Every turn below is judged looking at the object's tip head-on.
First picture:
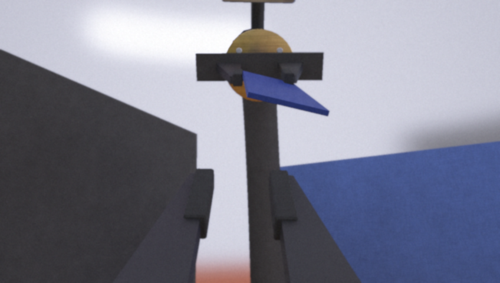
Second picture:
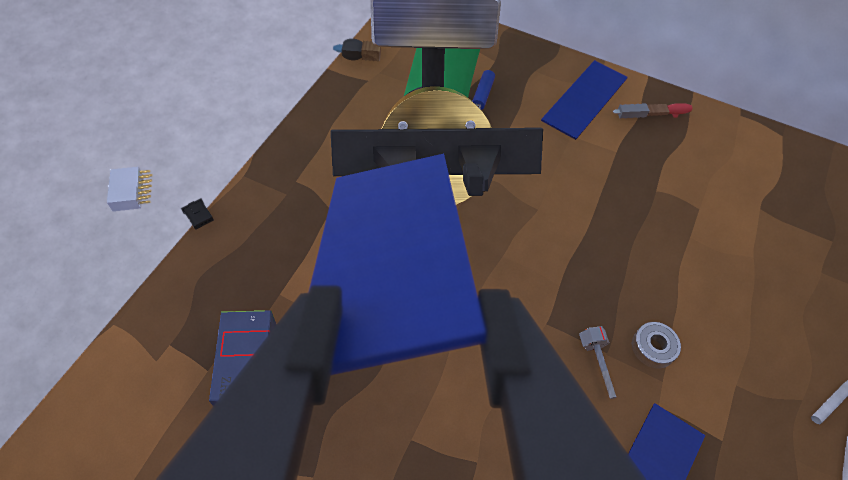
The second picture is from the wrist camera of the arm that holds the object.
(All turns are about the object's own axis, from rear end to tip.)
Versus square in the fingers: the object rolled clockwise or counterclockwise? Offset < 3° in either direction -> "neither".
clockwise
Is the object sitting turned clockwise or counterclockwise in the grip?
clockwise
